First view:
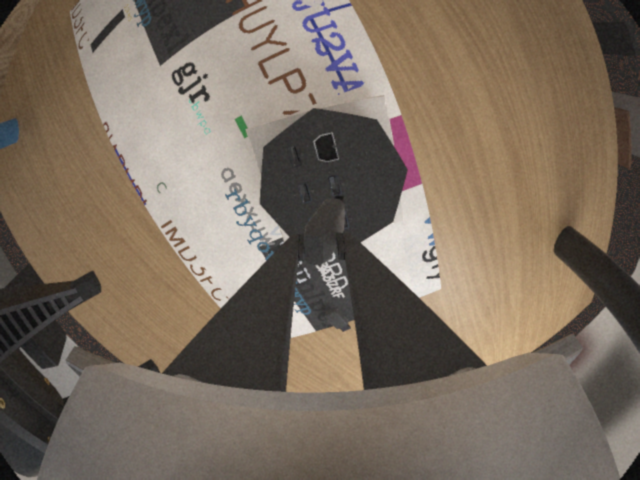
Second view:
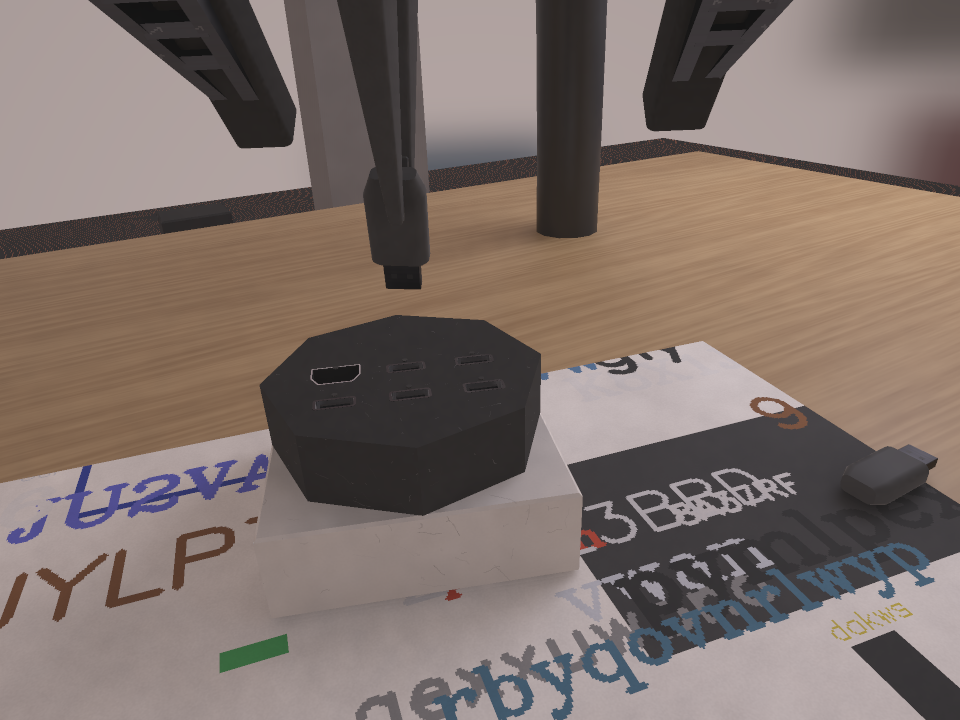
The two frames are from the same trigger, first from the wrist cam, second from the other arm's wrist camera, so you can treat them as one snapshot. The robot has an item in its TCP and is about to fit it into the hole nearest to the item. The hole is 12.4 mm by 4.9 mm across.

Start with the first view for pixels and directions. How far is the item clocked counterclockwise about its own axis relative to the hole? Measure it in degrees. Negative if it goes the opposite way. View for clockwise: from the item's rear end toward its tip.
-13
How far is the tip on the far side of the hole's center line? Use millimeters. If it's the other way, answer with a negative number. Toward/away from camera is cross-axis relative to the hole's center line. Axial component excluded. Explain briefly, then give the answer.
The first view: tip at (340, 206), hole at (335, 185)
The second view: tip at (404, 285), hole at (405, 367)
Let g be the gap along the axis, d the offset away from the first view's camera, and s the offset to the right in the first view
s ≈ 0.1 mm
In the first view it looks 11.1 mm out along the axis: 0.29 g + 0.96 d = 11.1
In the second view it looks 27.9 mm out along the axis: 0.89 g + 0.01 d + 0.46 s = 27.9
Solving: g = 31.3 mm, d = 2.1 mm
Answer: 2.1
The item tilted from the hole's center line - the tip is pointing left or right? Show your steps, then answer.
Tip at (340, 206)
30 mm back along its center line: (323, 234)
If it were straight, that would be at (346, 232)
The difference has a component of 22.8 px left
At about 2.39 px/mm, that's 22.8 / 2.39 = 9.5 mm
Its rear end leans asin(9.5 / 30) = 18° that way, so its tip points right
Answer: Right
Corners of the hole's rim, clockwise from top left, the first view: (329, 177), (336, 175), (340, 193), (333, 195)
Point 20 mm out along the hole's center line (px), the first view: (337, 195)
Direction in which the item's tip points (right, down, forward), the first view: [0.31, -0.52, 0.80]
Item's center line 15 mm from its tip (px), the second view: (400, 249)
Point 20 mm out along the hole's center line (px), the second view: (401, 316)
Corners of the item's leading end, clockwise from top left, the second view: (387, 280), (422, 281), (421, 290), (385, 289)
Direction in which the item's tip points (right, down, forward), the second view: [0.00, 0.70, 0.71]
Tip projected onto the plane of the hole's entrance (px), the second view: (411, 366)
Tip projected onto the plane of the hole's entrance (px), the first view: (335, 188)
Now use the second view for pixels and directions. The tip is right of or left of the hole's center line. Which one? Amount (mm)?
Right, 2.1 mm
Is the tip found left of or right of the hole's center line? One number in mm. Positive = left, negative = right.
-2.1
